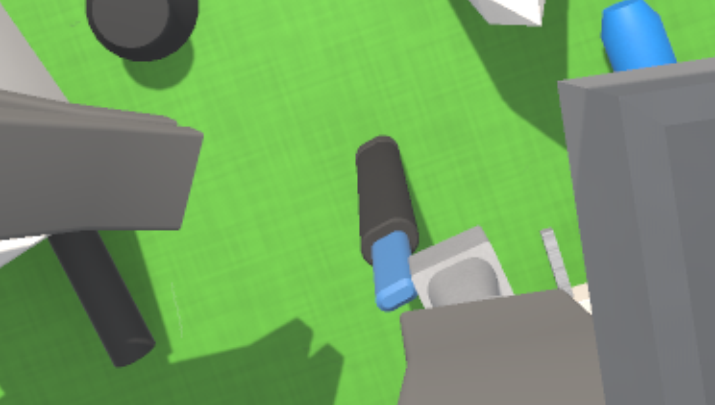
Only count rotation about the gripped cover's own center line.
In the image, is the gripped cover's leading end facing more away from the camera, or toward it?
Away
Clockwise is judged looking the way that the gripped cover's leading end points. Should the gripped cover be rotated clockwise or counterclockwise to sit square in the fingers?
Clockwise
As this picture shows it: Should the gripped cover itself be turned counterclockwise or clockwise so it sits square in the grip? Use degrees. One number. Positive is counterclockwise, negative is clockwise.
-16
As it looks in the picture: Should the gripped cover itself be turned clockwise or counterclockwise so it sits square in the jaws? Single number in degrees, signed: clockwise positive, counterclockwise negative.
16
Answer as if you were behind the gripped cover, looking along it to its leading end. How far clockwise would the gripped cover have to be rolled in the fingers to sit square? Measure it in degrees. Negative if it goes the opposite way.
16
